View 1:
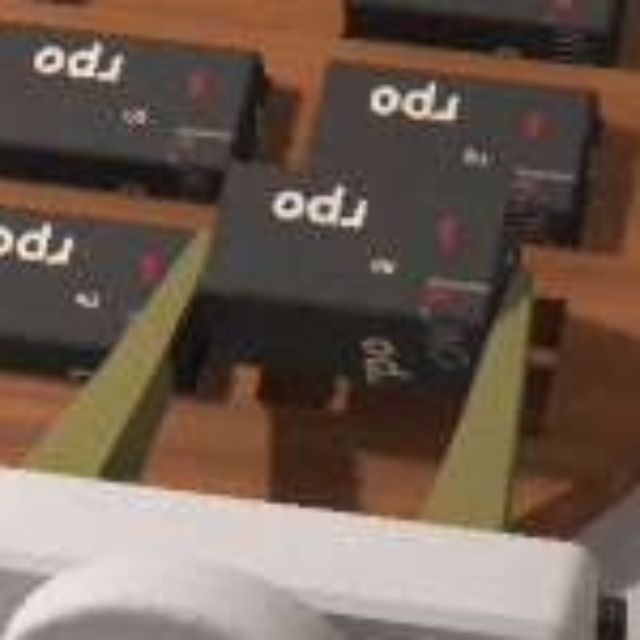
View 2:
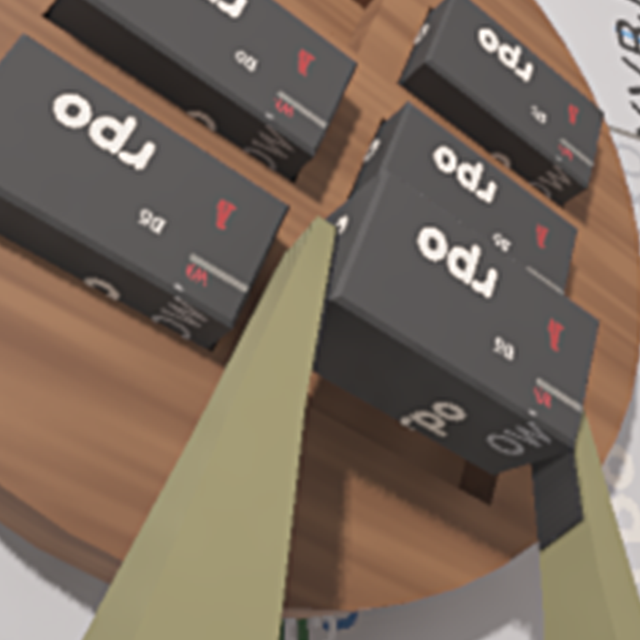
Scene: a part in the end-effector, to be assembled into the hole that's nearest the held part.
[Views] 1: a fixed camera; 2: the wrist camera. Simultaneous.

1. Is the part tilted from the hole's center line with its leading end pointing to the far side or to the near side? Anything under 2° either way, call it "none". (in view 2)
none

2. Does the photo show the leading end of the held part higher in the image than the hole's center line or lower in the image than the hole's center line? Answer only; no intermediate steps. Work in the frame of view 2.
Higher

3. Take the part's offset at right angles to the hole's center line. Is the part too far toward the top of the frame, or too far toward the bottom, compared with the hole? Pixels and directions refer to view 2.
Too far toward the top

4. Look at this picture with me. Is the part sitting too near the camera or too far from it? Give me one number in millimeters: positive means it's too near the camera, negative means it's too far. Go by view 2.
+4.3 mm

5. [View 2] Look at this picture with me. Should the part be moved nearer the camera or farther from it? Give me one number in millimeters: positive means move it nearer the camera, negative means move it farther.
-4.3 mm

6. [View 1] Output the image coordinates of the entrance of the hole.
(411, 350)

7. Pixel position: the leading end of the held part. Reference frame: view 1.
(369, 317)

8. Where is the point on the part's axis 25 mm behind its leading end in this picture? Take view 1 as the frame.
(356, 241)

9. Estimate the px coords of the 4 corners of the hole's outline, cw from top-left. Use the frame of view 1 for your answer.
(286, 264), (568, 300), (540, 438), (253, 401)

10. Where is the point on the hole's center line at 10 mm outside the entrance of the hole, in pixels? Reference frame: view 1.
(407, 321)

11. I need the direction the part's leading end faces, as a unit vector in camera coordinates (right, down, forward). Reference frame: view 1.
[0.04, 0.40, 0.91]

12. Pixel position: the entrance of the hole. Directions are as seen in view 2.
(407, 383)

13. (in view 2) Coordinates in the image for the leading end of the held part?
(405, 352)

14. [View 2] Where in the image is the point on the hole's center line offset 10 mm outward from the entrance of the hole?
(435, 369)

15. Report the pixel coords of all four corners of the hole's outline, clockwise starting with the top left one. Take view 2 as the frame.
(321, 256), (521, 383), (490, 506), (267, 383)

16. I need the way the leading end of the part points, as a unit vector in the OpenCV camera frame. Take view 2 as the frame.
[-0.60, 0.34, 0.72]

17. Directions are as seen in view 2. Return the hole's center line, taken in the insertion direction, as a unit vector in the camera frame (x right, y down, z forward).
[-0.60, 0.34, 0.72]

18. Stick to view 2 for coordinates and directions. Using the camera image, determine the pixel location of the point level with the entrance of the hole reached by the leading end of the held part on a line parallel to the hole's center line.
(379, 366)

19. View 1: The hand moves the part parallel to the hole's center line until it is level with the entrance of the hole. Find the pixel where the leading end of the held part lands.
(374, 345)
